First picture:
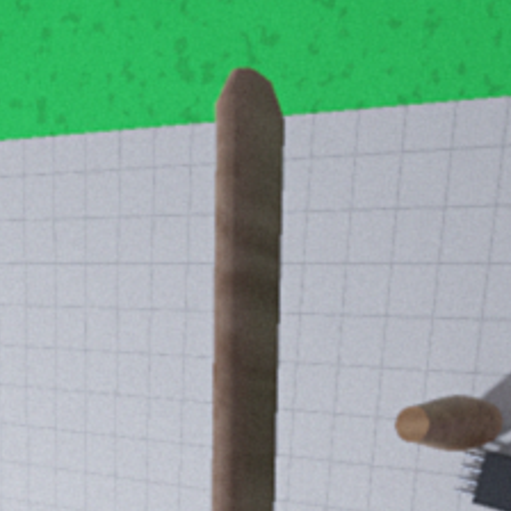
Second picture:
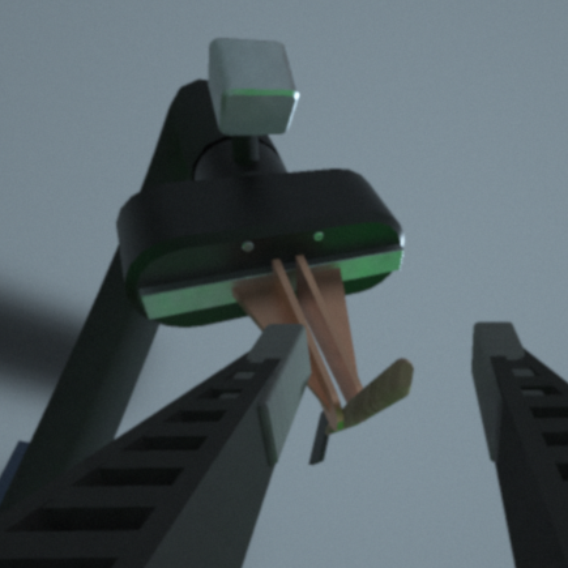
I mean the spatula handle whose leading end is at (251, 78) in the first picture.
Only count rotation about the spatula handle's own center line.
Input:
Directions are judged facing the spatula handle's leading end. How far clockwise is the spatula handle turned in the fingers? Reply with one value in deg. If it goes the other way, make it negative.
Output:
30.2
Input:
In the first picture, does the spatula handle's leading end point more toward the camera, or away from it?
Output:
away
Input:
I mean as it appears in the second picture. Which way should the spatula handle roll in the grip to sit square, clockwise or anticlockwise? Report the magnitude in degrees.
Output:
anticlockwise, 30.2°
